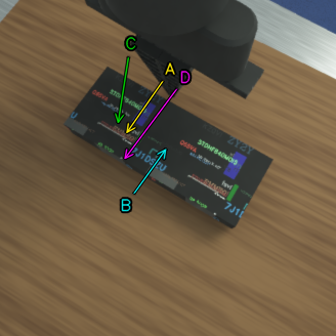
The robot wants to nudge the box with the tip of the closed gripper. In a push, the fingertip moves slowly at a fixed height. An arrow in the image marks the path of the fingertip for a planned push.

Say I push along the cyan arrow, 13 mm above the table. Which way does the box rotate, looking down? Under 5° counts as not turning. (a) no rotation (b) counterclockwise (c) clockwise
a
